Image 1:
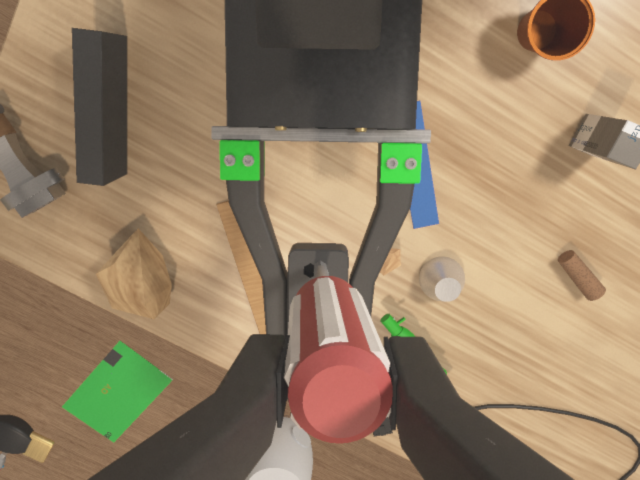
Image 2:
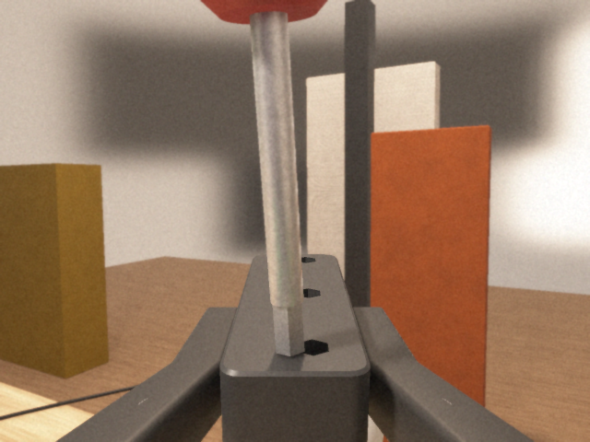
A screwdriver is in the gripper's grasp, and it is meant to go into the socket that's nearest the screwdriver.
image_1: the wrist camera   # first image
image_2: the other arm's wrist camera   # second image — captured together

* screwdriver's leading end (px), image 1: [320, 267]
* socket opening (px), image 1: [310, 270]
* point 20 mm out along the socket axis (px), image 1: [308, 282]
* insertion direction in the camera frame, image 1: [0.02, -0.18, 0.98]
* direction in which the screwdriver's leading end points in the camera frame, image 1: [-0.03, -0.17, 0.99]
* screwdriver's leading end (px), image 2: [290, 350]
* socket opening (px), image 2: [312, 347]
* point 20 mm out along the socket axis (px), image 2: [313, 246]
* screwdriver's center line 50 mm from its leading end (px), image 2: [272, 71]
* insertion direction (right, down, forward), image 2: [0.00, 0.98, 0.21]
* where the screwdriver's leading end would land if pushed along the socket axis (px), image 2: [290, 351]
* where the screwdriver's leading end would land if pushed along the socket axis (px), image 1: [320, 266]
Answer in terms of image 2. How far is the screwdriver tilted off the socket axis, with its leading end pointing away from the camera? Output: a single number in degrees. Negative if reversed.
1
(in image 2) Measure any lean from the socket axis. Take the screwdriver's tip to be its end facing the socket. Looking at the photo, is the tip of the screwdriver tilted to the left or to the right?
To the right.
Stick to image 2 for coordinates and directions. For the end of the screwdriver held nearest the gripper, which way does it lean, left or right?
left
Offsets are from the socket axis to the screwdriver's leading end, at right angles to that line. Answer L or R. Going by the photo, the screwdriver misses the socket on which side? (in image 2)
L
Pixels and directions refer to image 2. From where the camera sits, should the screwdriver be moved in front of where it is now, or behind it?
behind
